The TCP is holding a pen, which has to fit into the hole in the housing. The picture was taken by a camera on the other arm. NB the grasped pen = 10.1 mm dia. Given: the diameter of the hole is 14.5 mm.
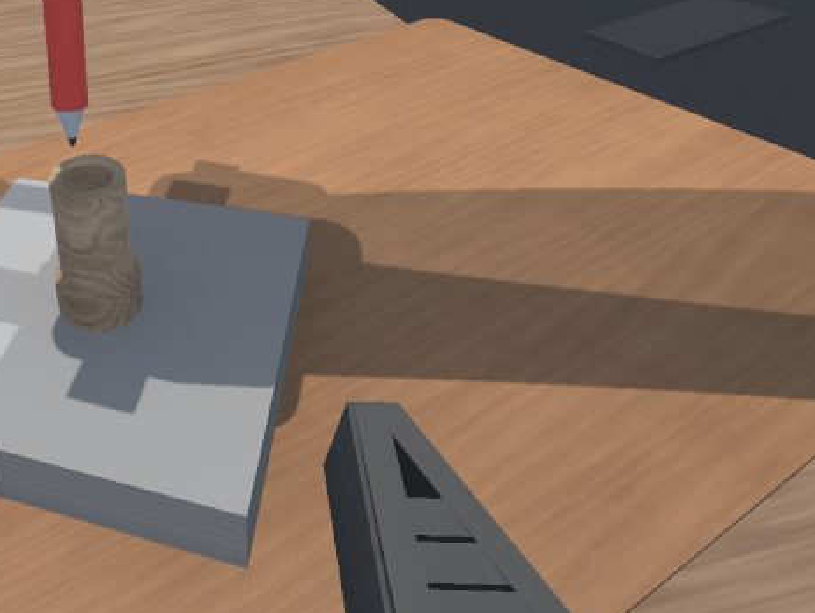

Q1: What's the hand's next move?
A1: Tilt the pen's upper end 2 deg to the left and 6 deg toward the viewer, pivoting on its leading end. Shift the pen 0.3 cm to the right and 0.2 cm toward the viewer. Then slide it straight in.
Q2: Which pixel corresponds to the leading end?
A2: [72, 145]
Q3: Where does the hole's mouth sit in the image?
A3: [86, 175]
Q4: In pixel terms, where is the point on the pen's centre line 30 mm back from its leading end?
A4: [65, 41]
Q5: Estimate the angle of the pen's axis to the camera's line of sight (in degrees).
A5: 65 deg
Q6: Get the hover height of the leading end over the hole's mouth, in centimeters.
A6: 0.9 cm
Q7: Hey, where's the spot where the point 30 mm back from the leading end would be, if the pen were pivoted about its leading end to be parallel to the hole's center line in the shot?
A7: [60, 46]
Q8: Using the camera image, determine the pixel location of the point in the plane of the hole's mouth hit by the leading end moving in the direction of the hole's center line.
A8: [76, 173]
